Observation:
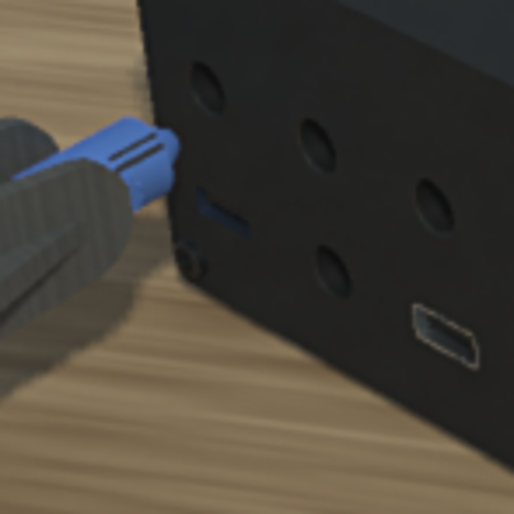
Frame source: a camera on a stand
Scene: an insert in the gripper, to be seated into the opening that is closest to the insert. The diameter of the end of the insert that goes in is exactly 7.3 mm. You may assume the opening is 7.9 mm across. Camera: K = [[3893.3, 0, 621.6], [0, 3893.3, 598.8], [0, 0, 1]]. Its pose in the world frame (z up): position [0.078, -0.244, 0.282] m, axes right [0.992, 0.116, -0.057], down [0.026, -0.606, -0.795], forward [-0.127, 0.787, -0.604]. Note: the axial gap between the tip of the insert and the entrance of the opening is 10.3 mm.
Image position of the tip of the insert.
(170, 141)
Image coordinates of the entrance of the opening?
(206, 88)
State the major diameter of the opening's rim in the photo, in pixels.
55 px
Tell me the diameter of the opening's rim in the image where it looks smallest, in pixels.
27 px
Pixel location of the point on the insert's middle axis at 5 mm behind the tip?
(144, 156)
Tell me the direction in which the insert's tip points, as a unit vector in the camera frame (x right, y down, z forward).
[0.68, -0.47, 0.56]
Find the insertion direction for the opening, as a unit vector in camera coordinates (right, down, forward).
[0.72, -0.45, 0.53]
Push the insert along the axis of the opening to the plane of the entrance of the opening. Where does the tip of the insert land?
(226, 114)
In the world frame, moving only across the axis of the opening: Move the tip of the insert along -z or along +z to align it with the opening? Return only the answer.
+z
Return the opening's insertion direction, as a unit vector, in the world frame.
[0.64, 0.77, 0.00]
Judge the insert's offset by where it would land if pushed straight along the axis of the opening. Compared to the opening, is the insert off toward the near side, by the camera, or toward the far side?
Toward the near side, 2 mm.
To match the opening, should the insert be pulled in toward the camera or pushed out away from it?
Pushed out
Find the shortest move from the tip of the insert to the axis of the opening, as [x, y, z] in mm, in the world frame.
[-3.2, 2.7, 2.6]
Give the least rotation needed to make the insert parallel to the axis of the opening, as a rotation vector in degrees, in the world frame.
[0, 0, -4]
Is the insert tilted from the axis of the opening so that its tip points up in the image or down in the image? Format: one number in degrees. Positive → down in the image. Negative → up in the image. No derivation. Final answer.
-2
